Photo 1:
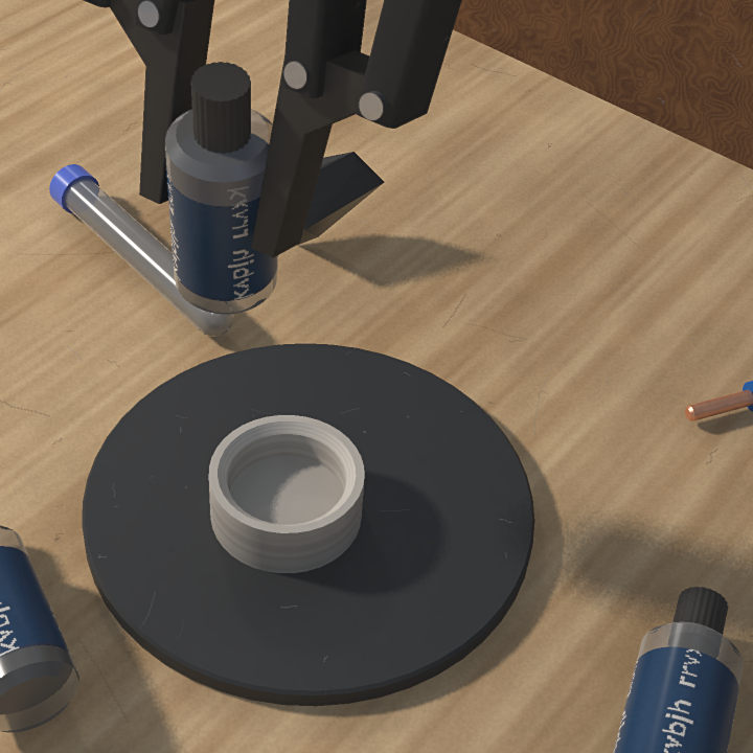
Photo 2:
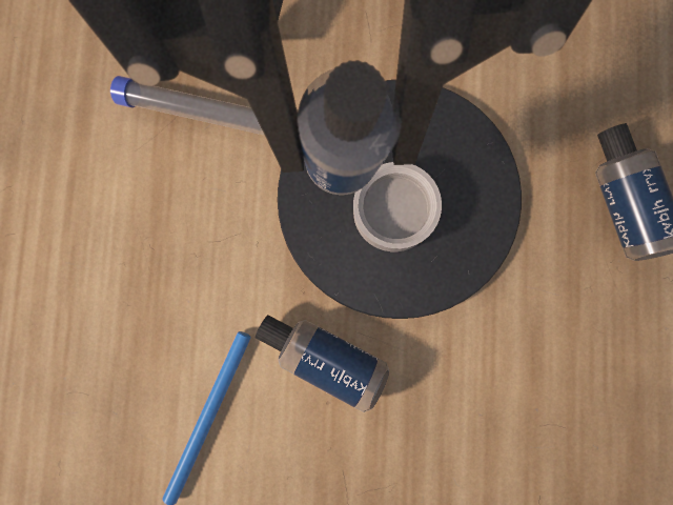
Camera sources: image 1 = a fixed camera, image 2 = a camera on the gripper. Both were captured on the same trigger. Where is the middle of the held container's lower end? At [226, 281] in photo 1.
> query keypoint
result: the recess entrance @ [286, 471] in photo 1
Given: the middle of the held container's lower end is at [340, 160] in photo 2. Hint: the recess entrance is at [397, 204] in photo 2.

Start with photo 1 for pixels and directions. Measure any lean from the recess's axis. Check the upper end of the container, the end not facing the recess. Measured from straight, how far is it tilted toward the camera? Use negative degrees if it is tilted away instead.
7°
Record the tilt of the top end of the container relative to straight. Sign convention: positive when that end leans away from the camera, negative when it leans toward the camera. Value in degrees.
-7°
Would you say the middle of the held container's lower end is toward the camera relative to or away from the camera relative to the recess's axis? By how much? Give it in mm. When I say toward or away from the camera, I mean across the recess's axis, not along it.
Away, 16.6 mm
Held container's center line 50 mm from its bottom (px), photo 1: [221, 89]
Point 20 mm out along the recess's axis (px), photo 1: [287, 407]
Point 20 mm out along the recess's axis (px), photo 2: [403, 192]
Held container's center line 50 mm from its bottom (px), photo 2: [354, 95]
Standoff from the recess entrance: 39.5 mm
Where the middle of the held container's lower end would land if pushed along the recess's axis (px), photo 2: [344, 192]
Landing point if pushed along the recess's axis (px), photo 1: [229, 415]
